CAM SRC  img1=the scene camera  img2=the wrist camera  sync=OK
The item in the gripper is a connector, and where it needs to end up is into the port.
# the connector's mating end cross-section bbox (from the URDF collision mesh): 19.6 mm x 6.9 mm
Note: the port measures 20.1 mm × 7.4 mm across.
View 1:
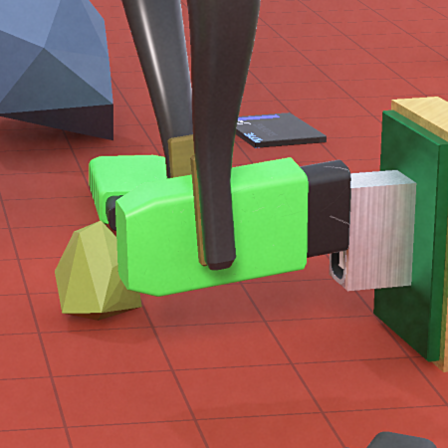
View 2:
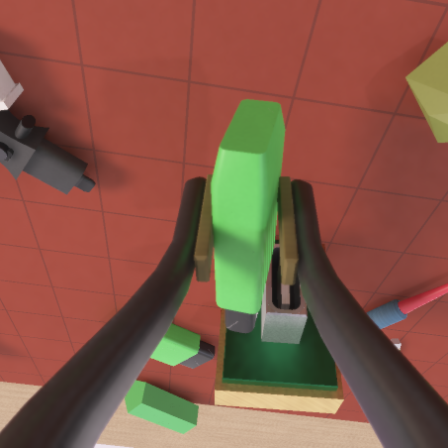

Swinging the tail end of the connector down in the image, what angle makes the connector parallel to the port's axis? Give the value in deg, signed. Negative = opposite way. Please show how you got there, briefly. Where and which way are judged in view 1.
Leading end at (343, 205)
30 mm back along its center line: (207, 230)
If it were straight, that would be at (205, 216)
The difference has a component of 13.8 px down in the image
At about 4.91 px/mm, that's 13.8 / 4.91 = 2.8 mm
Its tail end leans asin(2.8 / 30) = 5° that way, so its leading end points up in the image
So: -5

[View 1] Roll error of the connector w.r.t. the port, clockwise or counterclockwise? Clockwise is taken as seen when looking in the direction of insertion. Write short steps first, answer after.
Across its leading end, its midline runs from (342, 246) to (345, 162)
Matched to the port, that would run from (346, 249) to (341, 160)
So it's rolled about 10° clockwise
So: Clockwise

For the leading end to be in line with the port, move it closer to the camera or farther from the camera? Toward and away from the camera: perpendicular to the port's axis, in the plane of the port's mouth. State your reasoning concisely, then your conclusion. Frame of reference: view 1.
View 1: leading end at (343, 205), port at (338, 232)
View 2: leading end at (246, 298), port at (285, 276)
Let g be the gap along the axis, d the offset away from view 1's camera, and s the offset downward in view 1
s ≈ -5.7 mm
In view 1 it looks -1.5 mm out along the axis: 0.93 g + 0.36 d = -1.5
In view 2 it looks -8.2 mm across the axis (right is positive): 0.87 d - 0.5 s = -8.2
Solving: g = 3.3 mm, d = -12.7 mm
So: Farther

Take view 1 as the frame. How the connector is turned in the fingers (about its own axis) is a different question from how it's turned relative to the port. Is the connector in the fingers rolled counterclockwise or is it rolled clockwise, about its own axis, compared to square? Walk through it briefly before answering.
Across its leading end, its midline runs from (342, 246) to (345, 162)
Square in the fingers, that would run from (346, 249) to (341, 160)
So it's rolled about 11° clockwise
So: Clockwise

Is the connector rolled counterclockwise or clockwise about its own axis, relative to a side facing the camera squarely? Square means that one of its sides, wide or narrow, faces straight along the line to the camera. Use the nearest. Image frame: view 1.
Clockwise

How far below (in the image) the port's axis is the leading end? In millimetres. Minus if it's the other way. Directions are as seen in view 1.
-5.7

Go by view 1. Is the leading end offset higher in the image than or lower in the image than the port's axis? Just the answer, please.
Higher
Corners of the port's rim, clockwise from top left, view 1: (334, 183), (346, 193), (343, 282), (330, 271)
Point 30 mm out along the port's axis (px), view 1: (205, 244)
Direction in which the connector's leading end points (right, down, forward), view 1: [0.96, -0.17, 0.22]
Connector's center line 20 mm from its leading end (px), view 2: (248, 241)
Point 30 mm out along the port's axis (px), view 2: (301, 196)
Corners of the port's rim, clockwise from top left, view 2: (271, 246), (297, 248), (301, 310), (271, 308)
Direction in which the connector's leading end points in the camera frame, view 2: [0.00, 0.75, 0.66]
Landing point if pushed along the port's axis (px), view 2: (245, 305)
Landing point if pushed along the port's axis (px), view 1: (358, 204)

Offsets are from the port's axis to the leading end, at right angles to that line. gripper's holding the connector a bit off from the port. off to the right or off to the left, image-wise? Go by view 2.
to the left

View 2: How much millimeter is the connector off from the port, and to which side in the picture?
9.0 mm to the left
